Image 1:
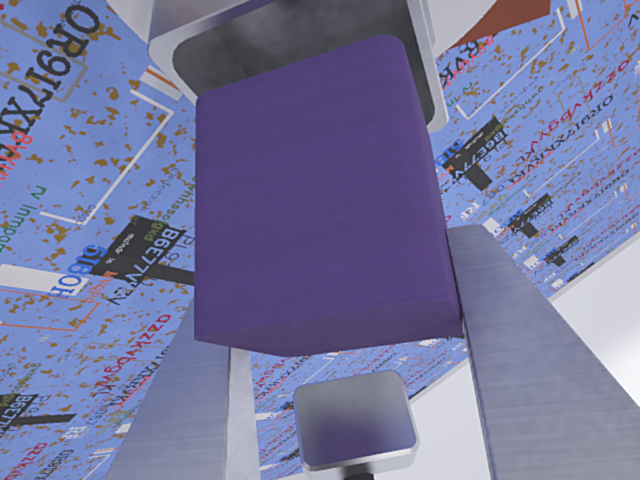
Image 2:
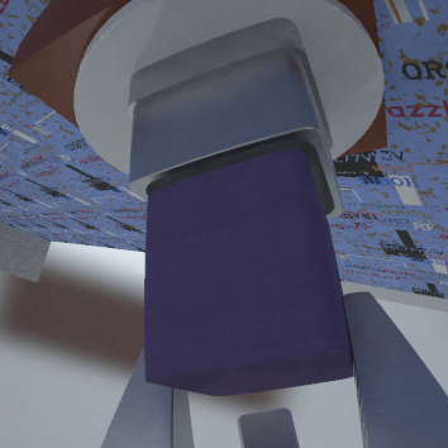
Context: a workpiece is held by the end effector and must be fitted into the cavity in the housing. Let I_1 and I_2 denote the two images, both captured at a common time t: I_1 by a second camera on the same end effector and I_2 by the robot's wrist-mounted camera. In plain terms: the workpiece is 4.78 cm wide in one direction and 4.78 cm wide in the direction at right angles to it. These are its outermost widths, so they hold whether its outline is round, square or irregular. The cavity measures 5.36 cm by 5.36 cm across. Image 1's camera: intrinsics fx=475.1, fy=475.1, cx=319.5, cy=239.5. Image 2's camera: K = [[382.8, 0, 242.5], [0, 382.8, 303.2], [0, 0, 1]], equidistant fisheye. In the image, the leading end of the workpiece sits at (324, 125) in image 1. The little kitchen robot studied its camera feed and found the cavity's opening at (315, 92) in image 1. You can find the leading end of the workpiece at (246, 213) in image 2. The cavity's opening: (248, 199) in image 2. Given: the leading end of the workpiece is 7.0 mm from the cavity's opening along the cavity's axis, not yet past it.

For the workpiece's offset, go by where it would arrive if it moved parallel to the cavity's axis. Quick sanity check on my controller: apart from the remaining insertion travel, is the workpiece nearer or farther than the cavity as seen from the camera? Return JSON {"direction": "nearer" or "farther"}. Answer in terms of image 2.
{"direction": "nearer"}

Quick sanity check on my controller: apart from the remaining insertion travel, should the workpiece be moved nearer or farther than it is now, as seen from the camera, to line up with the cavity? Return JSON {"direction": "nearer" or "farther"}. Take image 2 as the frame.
{"direction": "farther"}

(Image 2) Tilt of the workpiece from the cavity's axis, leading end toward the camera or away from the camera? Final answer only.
away

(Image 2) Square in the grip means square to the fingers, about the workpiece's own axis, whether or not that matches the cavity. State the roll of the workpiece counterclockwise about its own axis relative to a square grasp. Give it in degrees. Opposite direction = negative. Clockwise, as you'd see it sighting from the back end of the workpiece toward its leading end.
5

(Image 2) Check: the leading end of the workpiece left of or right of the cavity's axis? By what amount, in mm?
left, 1.3 mm

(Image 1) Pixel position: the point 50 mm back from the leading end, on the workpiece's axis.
(344, 323)

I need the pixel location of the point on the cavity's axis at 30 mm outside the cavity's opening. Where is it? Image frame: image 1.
(324, 193)

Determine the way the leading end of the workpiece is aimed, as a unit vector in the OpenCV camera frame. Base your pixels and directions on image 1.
[-0.08, -0.93, 0.35]

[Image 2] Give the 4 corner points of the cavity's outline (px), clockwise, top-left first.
(135, 187), (310, 133), (337, 213), (210, 242)

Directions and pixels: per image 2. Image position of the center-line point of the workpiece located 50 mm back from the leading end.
(262, 369)

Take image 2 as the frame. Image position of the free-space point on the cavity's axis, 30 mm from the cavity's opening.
(258, 284)

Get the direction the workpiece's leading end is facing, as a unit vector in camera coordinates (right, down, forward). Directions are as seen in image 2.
[-0.08, -0.93, 0.35]

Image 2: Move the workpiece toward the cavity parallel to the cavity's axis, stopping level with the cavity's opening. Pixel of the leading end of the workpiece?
(244, 194)

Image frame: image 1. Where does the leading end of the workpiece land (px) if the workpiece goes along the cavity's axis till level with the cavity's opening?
(321, 103)

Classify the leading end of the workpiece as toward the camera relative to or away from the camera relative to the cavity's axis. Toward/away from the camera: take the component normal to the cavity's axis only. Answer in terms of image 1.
away

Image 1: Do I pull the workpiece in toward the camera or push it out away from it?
Pull it in toward the camera, 4.1 mm.

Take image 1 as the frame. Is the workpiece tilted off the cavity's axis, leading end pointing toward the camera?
yes
